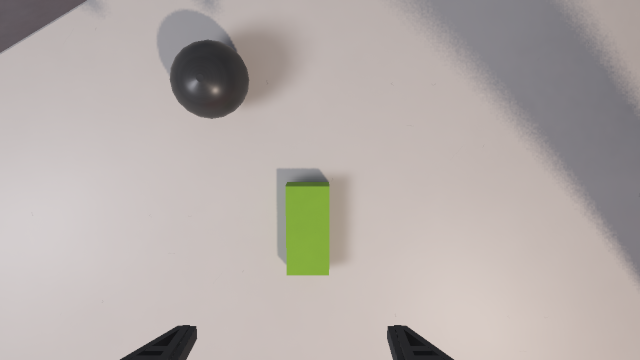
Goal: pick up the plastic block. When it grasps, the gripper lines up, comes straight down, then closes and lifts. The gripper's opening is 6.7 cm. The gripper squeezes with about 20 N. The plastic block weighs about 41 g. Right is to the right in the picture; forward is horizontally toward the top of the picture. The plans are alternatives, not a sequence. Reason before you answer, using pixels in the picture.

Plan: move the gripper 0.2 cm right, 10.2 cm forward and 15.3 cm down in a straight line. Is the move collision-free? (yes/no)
Path of the gripper's tip: [292, 331] to [308, 68]
Height above the table: 20.8 cm to 5.5 cm
Nothing is in the way.
Answer: yes

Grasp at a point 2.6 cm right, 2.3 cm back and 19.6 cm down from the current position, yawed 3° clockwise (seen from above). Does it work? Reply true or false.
Open fingertips: [299, 229] and [381, 233]
Their height above the table: 1.2 cm
Way in: a finger hits the plastic block at [296, 233].
Answer: false

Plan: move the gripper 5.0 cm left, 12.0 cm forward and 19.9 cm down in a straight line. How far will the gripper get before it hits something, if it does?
Path of the gripper's tip: [292, 331] to [241, 47]
Height above the table: 20.8 cm to 0.9 cm
After 18.4 cm, a finger hits the ball at [196, 79].
Answer: About 18.4 cm

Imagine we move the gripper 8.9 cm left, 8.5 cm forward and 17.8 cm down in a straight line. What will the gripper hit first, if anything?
Path of the gripper's tip: [292, 331] to [184, 94]
Height above the table: 20.8 cm to 3.1 cm
After 20.4 cm, a finger hits the ball at [234, 97].
Answer: The ball

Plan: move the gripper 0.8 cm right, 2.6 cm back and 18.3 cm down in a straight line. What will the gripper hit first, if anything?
Path of the gripper's tip: [292, 331] to [317, 239]
Height above the table: 20.8 cm to 2.6 cm
Nothing is in the way.
Answer: Nothing

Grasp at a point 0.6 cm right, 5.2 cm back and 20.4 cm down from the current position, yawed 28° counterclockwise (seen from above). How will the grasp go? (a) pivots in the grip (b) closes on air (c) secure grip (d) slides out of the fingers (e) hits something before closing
Open fingertips: [280, 279] and [351, 243]
Their height above the table: 0.5 cm
Way in: clear.
The fingers overlap it by 1.3 cm from their tips.
They meet a corner or a slope.
That's too steep for friction to hold.
Answer: d
